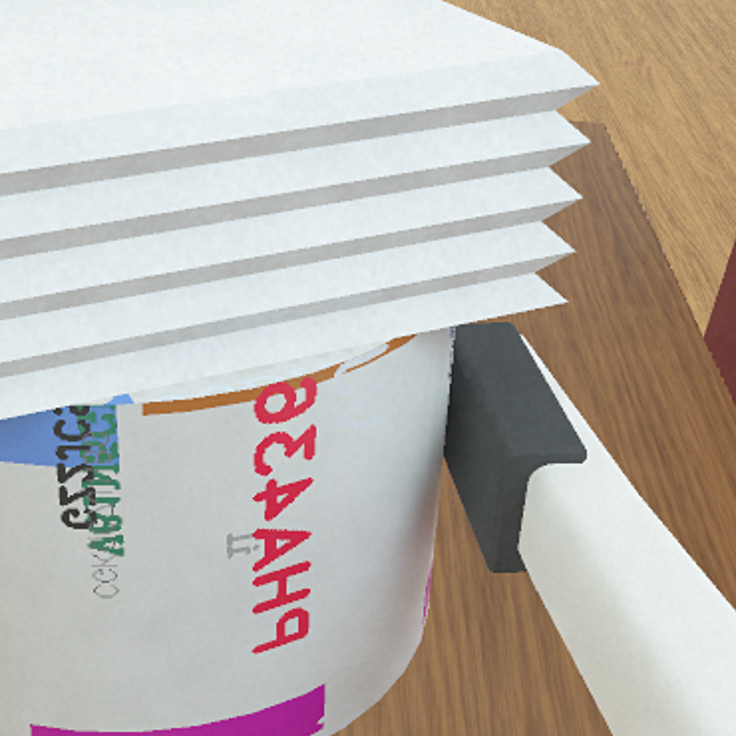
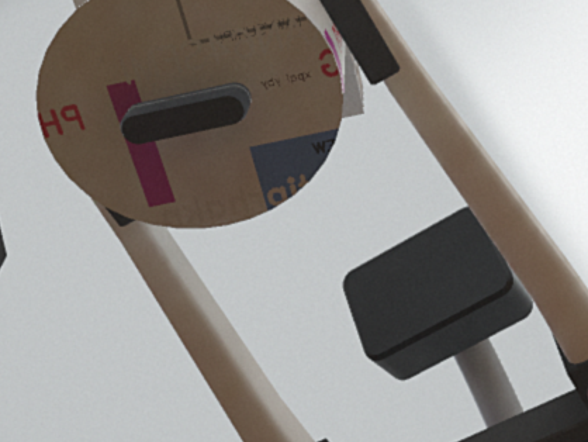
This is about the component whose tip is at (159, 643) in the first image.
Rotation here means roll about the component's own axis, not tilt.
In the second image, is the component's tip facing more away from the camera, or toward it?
toward

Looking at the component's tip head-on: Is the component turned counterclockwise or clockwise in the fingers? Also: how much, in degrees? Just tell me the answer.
clockwise, 18°

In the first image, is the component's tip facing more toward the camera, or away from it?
away
